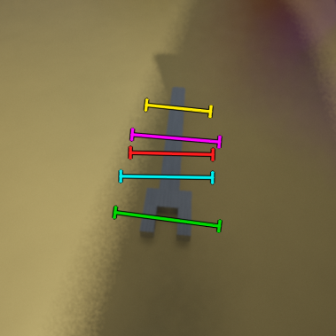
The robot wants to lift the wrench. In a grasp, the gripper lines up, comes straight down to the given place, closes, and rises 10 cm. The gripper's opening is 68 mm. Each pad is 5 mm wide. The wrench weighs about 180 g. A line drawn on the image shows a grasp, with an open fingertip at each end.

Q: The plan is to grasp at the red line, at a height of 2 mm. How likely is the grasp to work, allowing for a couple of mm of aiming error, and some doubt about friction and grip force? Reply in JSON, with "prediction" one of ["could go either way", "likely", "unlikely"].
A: {"prediction": "likely"}
